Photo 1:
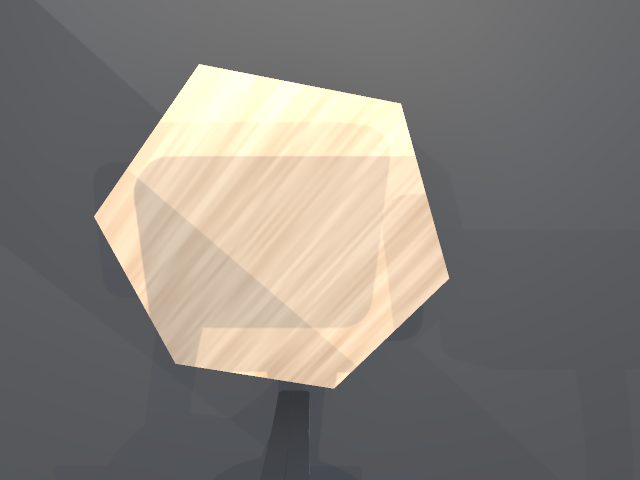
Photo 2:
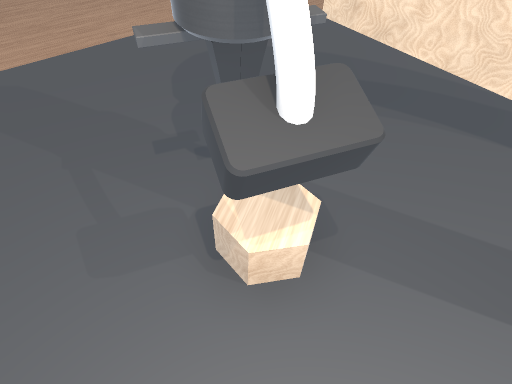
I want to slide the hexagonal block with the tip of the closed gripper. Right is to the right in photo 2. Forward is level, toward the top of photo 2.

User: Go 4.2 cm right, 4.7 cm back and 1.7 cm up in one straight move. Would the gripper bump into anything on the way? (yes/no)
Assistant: yes
